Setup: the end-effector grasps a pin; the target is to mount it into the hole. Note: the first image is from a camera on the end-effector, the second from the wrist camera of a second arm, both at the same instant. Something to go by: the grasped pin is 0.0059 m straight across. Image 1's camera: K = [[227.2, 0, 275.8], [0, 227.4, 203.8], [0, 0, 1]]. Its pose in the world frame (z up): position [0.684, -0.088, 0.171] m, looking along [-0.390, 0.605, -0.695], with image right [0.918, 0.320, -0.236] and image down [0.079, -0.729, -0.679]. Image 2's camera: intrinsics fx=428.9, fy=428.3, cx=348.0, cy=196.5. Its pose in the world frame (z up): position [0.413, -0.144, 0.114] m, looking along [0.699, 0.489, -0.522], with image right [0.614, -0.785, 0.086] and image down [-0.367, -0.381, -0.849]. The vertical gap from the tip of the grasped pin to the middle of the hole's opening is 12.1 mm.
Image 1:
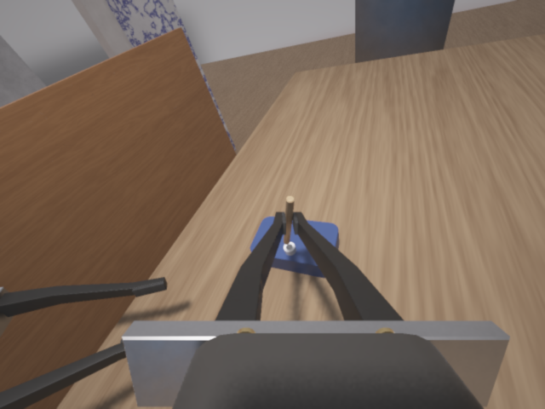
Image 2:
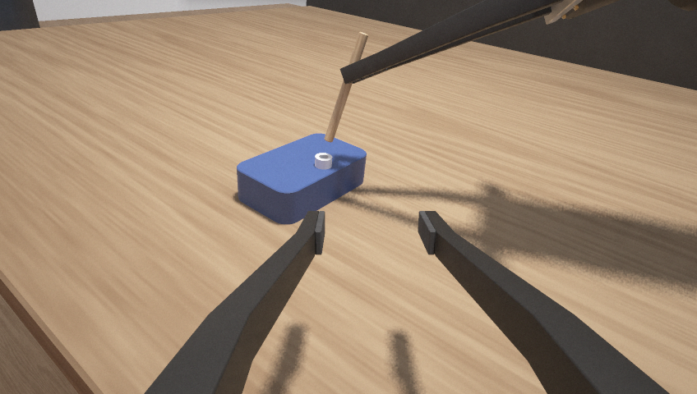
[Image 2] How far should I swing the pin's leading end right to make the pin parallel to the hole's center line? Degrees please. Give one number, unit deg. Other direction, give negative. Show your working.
Leading end at (328, 140)
50 mm back along its center line: (353, 65)
If it were straight, that would be at (333, 63)
The difference has a component of 20.3 px right
At about 1.66 px/mm, that's 20.3 / 1.66 = 12.2 mm
Its tail end leans asin(12.2 / 50) = 14° that way, so its leading end points left
Answer: +14
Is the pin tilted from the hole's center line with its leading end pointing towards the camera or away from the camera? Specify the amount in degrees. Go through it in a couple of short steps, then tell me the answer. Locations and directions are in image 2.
If it were straight, the pin would be seen about 66° from end-on
It's seen about 76° from end-on
Its tail end leans 76 - 66 = 10° away from the camera, so its leading end points towards the camera
Answer: towards, 10°
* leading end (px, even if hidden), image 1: (286, 242)
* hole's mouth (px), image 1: (289, 246)
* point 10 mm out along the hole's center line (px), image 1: (287, 241)
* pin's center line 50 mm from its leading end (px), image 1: (289, 213)
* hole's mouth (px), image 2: (323, 156)
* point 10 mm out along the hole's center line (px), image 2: (324, 143)
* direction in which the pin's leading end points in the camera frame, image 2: [-0.32, 0.88, 0.35]
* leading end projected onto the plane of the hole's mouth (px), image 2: (327, 157)
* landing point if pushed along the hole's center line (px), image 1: (289, 249)
